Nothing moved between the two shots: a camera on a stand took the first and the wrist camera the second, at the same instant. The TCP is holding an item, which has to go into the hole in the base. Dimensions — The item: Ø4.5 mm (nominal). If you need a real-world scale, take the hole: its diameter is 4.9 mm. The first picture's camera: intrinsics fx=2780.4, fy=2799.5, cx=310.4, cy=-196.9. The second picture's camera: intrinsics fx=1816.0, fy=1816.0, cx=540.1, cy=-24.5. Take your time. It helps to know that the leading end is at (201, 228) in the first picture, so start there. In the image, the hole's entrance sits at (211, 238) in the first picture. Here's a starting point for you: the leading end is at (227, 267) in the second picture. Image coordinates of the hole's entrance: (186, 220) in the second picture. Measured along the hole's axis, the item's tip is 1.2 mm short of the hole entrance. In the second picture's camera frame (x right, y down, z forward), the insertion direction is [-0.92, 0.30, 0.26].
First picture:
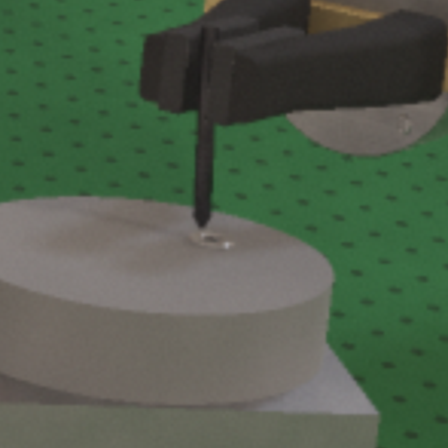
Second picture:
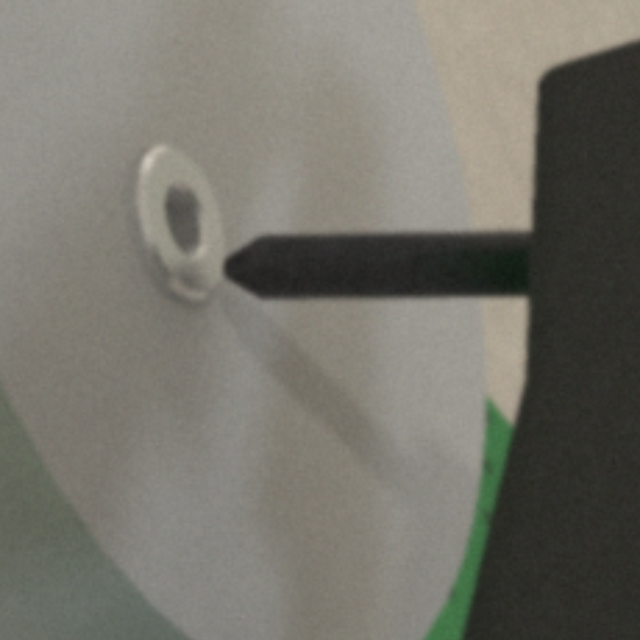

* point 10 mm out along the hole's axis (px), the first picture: (216, 197)
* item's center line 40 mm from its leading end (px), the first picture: (209, 58)
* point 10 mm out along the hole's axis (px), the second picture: (314, 181)
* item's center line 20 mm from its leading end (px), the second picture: (501, 263)
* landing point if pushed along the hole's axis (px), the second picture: (212, 272)
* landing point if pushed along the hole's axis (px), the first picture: (200, 233)
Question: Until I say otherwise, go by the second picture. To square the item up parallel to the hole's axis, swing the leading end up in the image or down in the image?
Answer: down
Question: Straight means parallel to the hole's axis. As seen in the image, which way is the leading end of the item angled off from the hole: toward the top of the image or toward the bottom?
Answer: top
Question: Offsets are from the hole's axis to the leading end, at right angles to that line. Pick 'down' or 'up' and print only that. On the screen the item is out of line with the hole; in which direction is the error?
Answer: down
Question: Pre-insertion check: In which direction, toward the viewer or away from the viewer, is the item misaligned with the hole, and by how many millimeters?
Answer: Away from the viewer, 1.6 mm
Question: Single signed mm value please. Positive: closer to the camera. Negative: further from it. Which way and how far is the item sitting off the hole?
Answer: -1.6
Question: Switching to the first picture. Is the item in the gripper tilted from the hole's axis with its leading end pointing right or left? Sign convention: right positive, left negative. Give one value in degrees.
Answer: 4
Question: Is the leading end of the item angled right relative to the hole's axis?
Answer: yes
